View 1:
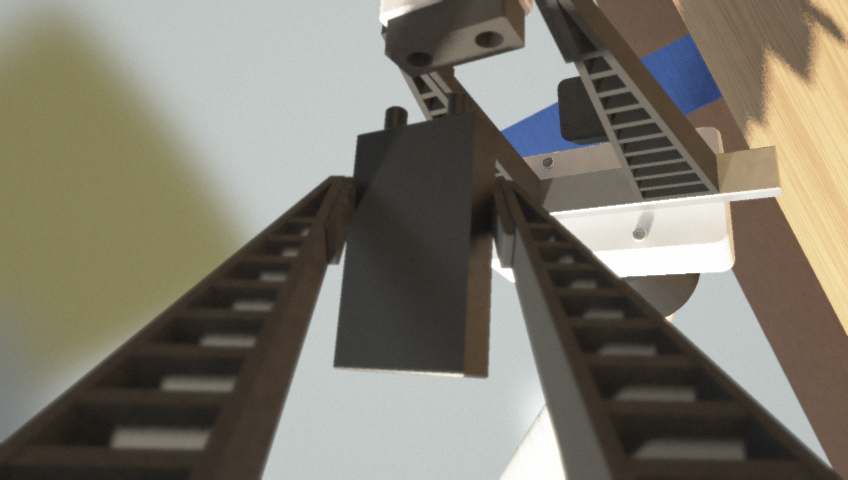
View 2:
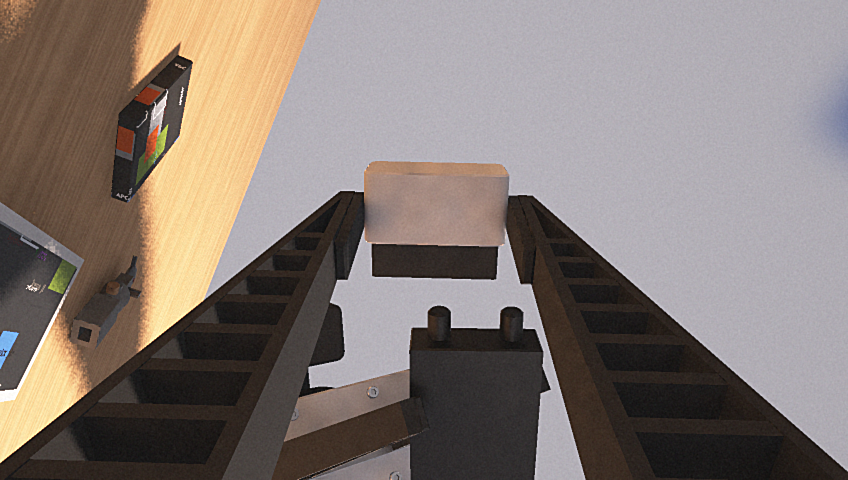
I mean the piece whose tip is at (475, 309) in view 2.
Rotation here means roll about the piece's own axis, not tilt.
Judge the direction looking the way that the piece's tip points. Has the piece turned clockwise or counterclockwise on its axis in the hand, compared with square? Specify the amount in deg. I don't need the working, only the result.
counterclockwise, 31.2 degrees
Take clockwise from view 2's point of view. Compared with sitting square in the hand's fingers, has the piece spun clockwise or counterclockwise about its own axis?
clockwise
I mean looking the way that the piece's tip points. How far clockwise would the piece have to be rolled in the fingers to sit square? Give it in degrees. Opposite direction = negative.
31.2
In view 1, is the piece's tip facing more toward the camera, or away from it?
away
